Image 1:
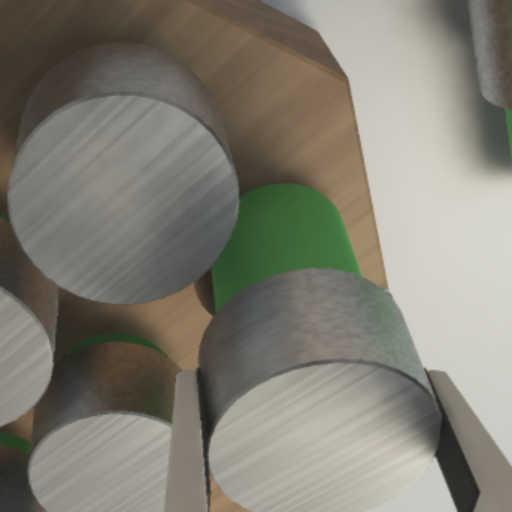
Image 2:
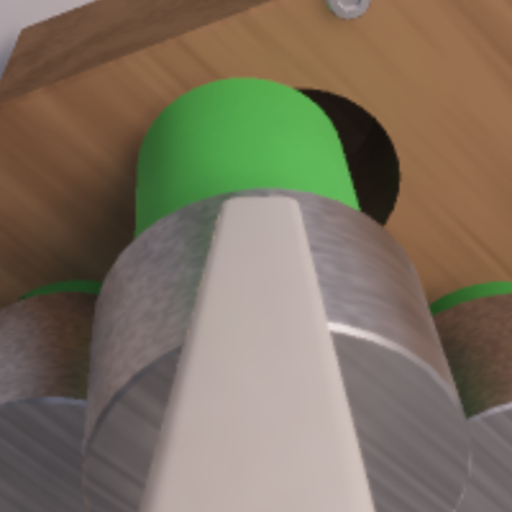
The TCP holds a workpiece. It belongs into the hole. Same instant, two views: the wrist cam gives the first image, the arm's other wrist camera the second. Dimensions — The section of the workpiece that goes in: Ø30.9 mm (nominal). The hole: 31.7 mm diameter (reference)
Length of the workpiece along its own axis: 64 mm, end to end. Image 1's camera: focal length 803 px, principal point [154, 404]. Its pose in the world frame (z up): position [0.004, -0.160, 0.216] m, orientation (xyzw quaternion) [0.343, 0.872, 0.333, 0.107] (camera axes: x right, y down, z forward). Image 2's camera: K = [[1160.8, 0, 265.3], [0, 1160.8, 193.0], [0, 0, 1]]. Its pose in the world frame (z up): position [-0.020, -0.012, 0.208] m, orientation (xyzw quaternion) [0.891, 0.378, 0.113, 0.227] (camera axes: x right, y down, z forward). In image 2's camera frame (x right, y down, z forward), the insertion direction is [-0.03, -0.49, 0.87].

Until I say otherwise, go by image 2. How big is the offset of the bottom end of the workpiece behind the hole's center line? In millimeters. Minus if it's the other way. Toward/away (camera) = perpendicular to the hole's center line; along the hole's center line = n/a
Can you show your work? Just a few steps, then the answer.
Image 2: tip at [240, 171], hole at [296, 183]
Image 1: tip at [276, 245], hole at [260, 274]
Let g be the gap along the axis, d the offset away from image 2's camera, and s the offset to the right in image 2
s ≈ -8.2 mm
In image 2 it looks -2.6 mm out along the axis: 0.49 g + 0.87 d + 0.04 s = -2.6
In image 1 it looks -5.3 mm out along the axis: 0.55 g - 0.23 d + 0.81 s = -5.3
Solving: g = 1.1 mm, d = -3.2 mm
Answer: -3.2
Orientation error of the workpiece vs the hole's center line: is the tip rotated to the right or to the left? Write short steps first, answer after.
Tip at [240, 171]
10 mm back along its center line: [245, 206]
If it were straight, that would be at [241, 205]
The difference has a component of 3.5 px to the right
At about 7.05 px/mm, that's 3.5 / 7.05 = 0.5 mm
Its tail end leans asin(0.5 / 10) = 3° that way, so its tip points to the left
Answer: left
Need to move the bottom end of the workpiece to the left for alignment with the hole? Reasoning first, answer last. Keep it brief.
Tip at [240, 171], hole at [296, 183]
Gap along the axis ≈ 1.0 mm
Pushed straight in, it lands at [240, 168]
Its miss has a component of 54.1 px to the left
Scale that way ≈ 6.63 px/mm
Offset = 54.1 / 6.63 = 8.2 mm
Answer: no
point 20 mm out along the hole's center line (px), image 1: [273, 323]
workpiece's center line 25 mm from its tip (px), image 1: [291, 311]
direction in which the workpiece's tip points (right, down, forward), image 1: [-0.01, -0.69, 0.72]
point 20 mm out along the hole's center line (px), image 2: [303, 254]
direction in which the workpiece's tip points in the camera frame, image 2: [-0.08, -0.51, 0.86]
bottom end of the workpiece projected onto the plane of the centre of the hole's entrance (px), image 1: [276, 242]
